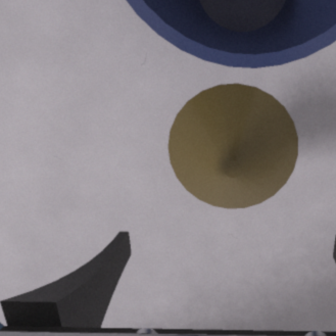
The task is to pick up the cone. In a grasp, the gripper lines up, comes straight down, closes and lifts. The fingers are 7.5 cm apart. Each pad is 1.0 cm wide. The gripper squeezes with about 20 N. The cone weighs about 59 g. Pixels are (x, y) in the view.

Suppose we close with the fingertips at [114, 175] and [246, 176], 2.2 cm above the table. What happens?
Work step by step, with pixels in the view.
Way in: a finger hits the cone at [247, 174].
Answer: A finger hits the cone on the way in.
